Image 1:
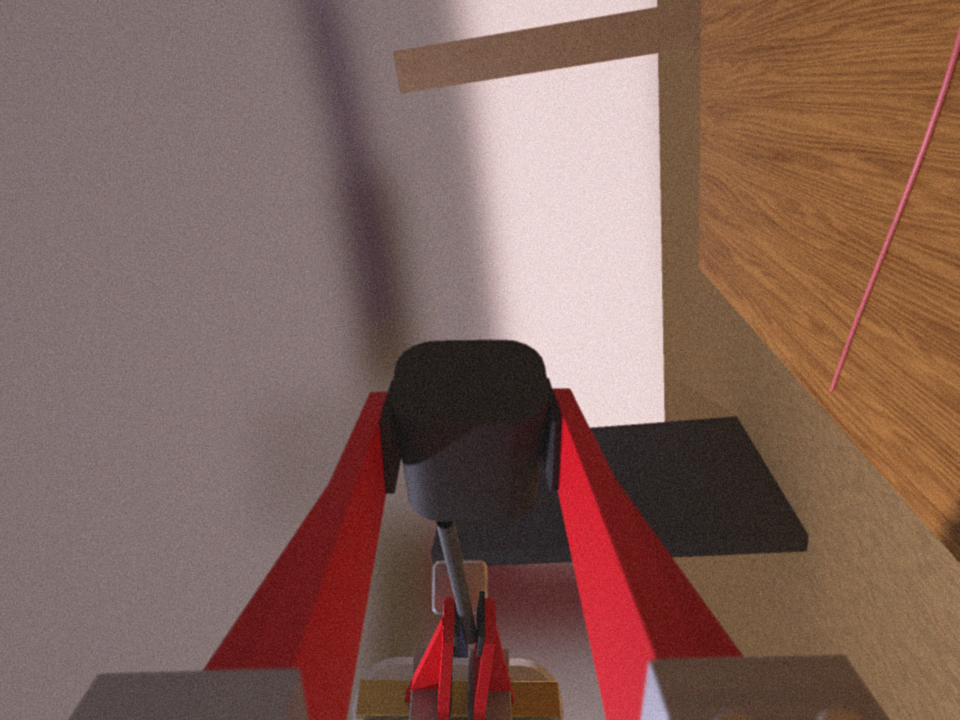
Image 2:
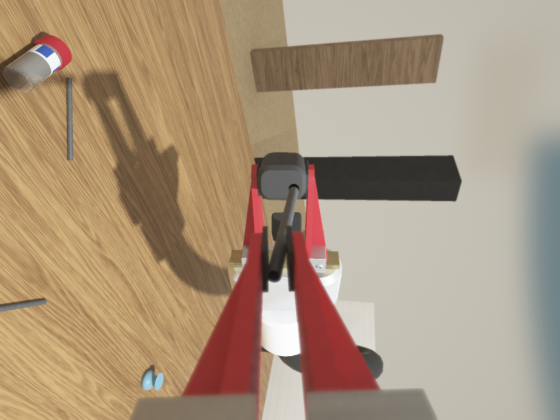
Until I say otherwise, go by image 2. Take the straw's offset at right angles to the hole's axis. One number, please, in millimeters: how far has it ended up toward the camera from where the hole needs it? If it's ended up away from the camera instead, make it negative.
+6.6 mm

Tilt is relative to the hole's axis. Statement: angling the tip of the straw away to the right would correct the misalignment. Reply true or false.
false

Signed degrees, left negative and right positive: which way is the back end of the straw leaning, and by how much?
-4°
